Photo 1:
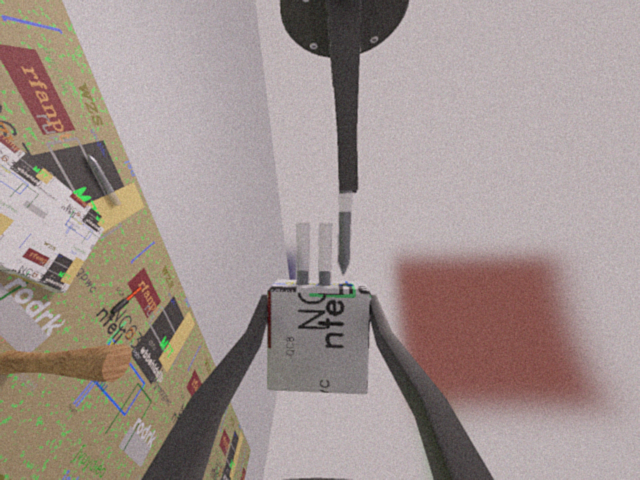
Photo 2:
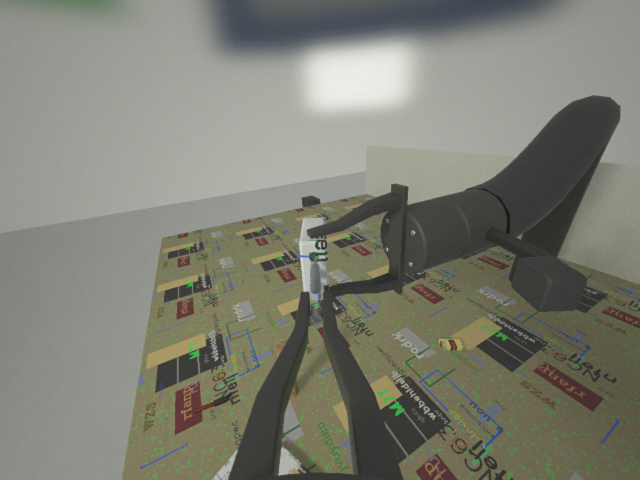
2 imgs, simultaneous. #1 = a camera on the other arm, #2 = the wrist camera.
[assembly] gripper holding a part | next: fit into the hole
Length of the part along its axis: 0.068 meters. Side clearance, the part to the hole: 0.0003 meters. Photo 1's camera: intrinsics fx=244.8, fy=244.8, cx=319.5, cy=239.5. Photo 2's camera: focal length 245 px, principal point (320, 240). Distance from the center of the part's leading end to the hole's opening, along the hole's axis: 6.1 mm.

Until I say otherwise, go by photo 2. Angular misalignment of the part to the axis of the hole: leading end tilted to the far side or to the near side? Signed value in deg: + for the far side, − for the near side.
0
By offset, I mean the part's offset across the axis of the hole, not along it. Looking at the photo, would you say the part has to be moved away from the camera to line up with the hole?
No
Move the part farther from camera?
No
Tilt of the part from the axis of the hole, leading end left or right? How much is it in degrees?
Left, 1°
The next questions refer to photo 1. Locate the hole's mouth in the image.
(346, 284)
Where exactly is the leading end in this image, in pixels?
(343, 275)
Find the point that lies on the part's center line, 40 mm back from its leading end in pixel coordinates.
(345, 208)
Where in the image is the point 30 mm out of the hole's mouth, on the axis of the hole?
(347, 235)
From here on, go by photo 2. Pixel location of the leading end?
(314, 262)
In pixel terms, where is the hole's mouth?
(314, 256)
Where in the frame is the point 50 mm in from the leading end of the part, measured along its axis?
(315, 300)
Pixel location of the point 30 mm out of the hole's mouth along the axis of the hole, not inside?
(313, 275)
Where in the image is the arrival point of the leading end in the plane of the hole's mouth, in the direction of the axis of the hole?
(314, 258)
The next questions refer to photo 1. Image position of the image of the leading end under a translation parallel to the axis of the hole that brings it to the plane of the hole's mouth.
(343, 284)
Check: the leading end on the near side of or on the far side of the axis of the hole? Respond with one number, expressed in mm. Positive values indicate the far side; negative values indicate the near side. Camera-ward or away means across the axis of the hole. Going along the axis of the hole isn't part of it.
-1
